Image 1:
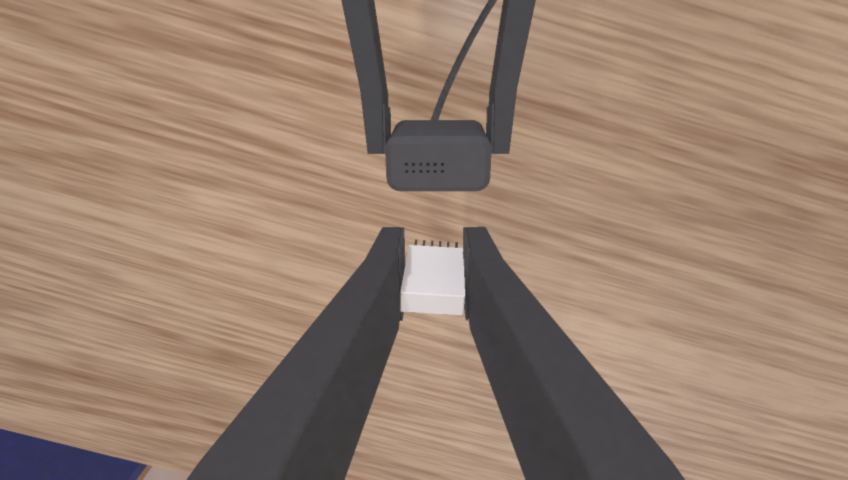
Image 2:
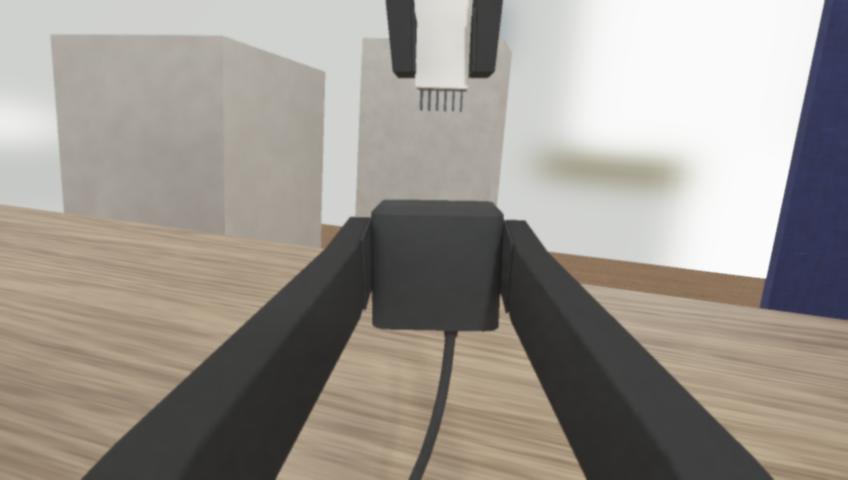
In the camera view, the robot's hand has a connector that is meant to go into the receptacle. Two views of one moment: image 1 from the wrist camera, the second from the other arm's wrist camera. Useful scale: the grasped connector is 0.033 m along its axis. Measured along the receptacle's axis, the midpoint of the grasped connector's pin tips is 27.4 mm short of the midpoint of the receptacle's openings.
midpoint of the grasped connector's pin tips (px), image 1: (436, 245)
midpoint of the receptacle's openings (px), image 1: (424, 168)
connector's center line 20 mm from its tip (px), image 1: (433, 278)
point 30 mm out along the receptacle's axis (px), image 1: (421, 194)
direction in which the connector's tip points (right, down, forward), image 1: [0.04, -0.45, 0.89]
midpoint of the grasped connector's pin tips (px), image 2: (440, 110)
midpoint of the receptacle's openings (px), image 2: (454, 203)
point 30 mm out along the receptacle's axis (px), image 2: (457, 96)
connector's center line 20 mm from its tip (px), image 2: (443, 44)
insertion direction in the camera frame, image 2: [-0.02, 0.98, 0.20]
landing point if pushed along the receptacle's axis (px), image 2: (439, 196)
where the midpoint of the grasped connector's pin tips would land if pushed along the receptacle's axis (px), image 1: (436, 215)
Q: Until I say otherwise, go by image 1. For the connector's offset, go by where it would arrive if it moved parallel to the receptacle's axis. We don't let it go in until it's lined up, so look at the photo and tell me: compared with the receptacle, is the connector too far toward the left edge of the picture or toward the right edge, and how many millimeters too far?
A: Toward the right edge, 5.6 mm
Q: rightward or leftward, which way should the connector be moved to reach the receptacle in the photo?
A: leftward
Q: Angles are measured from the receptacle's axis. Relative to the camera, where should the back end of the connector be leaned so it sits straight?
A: Toward the camera
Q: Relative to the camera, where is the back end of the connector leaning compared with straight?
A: Away from the camera
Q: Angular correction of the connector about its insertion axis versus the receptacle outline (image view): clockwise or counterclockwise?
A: counterclockwise
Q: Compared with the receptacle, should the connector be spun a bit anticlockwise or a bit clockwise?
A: anticlockwise
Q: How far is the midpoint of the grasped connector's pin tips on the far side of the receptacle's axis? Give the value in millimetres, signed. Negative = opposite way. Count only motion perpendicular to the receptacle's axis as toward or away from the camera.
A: 17.4
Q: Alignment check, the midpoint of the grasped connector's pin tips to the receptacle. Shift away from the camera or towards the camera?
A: towards
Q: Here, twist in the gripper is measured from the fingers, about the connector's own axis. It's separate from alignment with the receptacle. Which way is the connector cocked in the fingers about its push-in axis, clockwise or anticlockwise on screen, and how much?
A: clockwise, 3°
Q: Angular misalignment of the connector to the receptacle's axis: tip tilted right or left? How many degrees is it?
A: 1° right
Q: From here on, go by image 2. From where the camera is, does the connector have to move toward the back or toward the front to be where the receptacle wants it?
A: front
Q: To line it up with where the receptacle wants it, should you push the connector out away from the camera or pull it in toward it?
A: Pull in
